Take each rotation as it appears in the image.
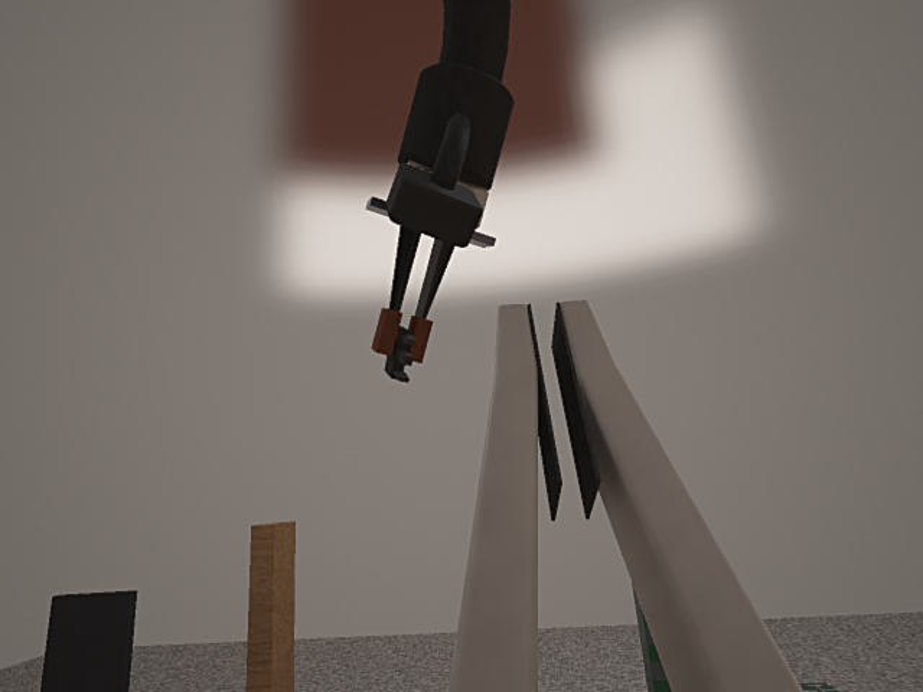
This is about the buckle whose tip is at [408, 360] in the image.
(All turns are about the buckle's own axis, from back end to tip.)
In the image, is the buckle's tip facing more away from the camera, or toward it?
toward
